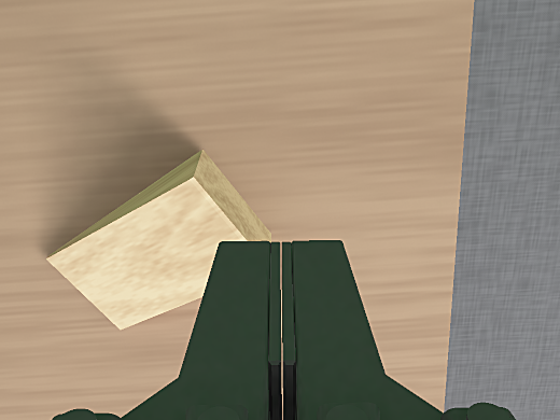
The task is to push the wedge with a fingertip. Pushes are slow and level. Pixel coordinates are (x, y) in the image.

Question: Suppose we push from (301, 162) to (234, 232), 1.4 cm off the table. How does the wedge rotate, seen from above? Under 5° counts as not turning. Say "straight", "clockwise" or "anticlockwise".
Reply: clockwise
